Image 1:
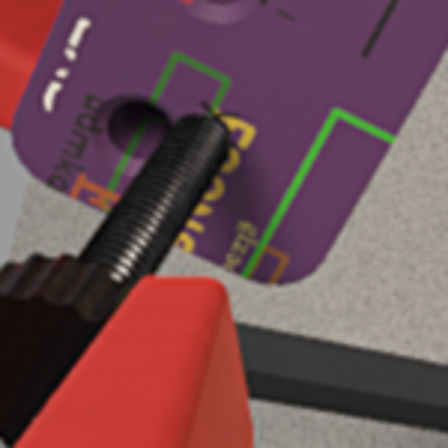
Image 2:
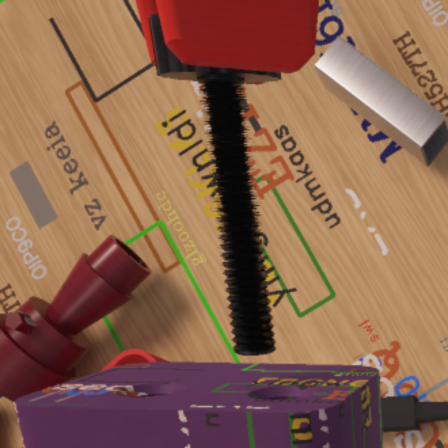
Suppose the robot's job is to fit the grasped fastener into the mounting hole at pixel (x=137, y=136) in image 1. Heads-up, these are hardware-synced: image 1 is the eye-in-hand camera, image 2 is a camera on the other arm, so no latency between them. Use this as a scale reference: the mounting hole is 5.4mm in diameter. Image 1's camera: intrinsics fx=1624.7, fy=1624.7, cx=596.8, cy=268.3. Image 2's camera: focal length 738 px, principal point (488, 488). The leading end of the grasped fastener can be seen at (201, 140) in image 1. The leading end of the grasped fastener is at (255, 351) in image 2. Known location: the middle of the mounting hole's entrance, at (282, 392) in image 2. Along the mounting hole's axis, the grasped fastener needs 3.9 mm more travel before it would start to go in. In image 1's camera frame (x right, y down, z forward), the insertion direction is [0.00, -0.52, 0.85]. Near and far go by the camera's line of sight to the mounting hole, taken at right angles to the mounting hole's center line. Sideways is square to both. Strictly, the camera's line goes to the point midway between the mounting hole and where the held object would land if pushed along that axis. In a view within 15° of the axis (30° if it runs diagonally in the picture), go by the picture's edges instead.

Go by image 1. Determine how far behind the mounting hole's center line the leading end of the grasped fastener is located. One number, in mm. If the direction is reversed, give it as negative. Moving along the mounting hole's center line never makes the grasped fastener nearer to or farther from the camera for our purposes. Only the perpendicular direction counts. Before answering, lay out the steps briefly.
Image 1: tip at (201, 140), mounting hole at (137, 136)
Image 2: tip at (255, 351), mounting hole at (282, 392)
Let g be the gap along the axis, d the offset away from image 1's camera, and s the offset to the right in image 1
s ≈ 4.4 mm
In image 1 it looks -2.0 mm out along the axis: 0.52 g + 0.86 d - 0.03 s = -2.0
In image 2 it looks 5.0 mm out along the axis: 0.98 g - 0.08 d + 0.19 s = 5.0
Solving: g = 3.9 mm, d = -4.5 mm
=> -4.5
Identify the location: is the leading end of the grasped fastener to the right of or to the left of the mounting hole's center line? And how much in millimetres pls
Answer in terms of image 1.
4.4 mm right
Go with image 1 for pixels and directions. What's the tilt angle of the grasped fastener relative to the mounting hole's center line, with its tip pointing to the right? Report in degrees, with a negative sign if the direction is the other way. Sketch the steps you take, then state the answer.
Tip at (201, 140)
30 mm back along its center line: (59, 351)
If it were straight, that would be at (97, 364)
The difference has a component of 40.1 px to the left
At about 16.9 px/mm, that's 40.1 / 16.9 = 2.4 mm
Its back end leans asin(2.4 / 30) = 5° that way, so its tip points to the right
=> 5
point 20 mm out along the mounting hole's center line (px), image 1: (67, 268)
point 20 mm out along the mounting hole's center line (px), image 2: (264, 203)
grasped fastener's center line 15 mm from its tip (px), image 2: (238, 215)
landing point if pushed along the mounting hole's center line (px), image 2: (258, 383)
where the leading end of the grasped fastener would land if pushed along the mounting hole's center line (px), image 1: (211, 117)
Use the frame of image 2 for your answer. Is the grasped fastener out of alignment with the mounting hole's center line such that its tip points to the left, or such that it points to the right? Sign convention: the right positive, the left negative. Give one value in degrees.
1
